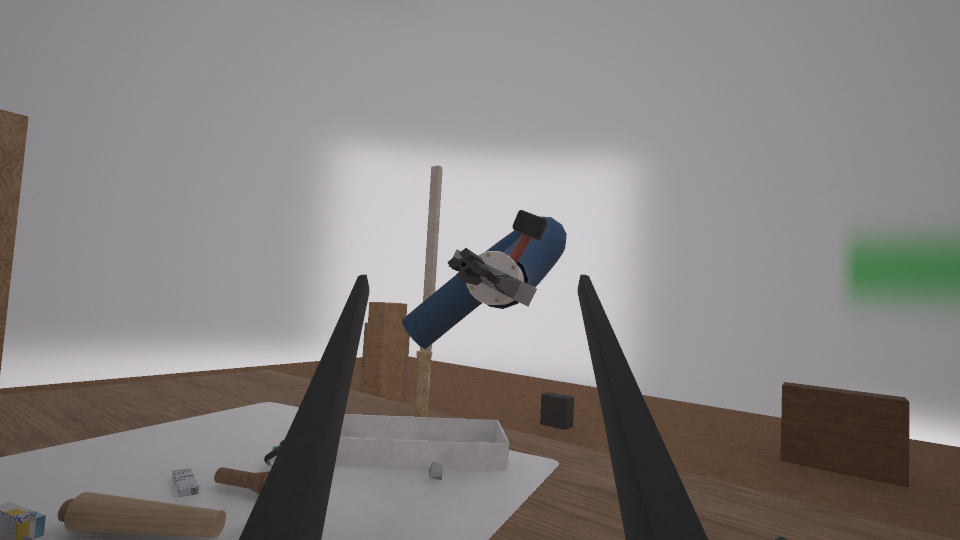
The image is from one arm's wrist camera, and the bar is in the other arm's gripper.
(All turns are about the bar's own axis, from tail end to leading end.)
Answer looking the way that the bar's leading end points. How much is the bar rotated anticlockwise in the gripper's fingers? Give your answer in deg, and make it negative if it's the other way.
26
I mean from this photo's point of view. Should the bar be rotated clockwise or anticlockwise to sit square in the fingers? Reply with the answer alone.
anticlockwise
